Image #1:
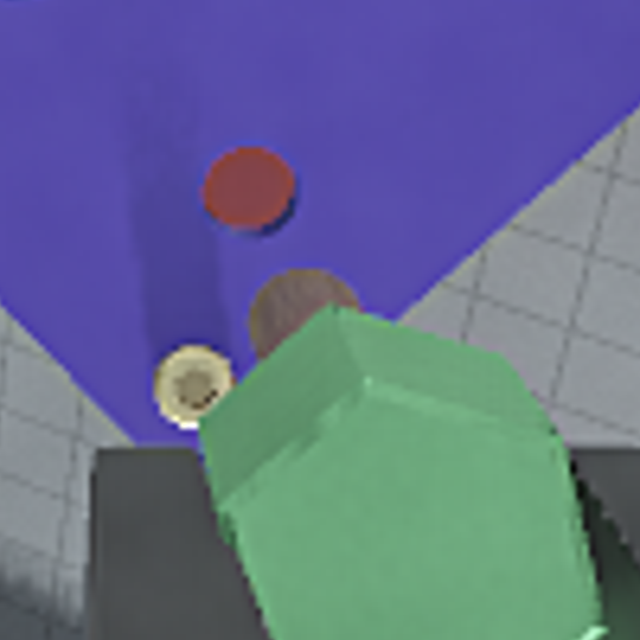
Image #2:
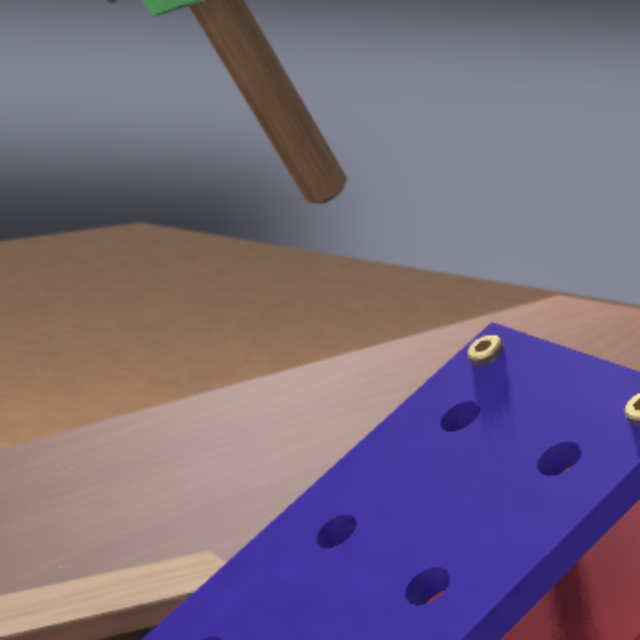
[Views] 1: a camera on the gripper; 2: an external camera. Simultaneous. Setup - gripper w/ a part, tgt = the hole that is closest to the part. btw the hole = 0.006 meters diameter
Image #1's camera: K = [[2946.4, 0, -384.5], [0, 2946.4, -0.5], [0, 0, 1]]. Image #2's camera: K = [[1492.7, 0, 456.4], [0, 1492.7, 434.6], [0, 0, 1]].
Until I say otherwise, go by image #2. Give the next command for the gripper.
It's lined up and straight, so guide it straight in.

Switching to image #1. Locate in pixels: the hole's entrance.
(250, 193)

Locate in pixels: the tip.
(304, 320)

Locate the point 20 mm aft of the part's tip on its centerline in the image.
(345, 416)

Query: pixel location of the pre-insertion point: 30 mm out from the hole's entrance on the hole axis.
(291, 289)

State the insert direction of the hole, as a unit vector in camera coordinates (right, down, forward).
[0.14, -0.11, 0.98]

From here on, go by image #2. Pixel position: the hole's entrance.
(460, 416)

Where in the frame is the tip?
(329, 193)

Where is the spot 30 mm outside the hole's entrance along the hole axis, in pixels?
(356, 240)

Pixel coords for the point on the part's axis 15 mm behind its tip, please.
(267, 89)

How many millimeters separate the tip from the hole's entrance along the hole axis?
37.2 mm

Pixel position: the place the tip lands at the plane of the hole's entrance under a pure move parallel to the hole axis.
(460, 415)

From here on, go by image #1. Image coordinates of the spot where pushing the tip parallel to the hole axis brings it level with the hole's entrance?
(250, 194)
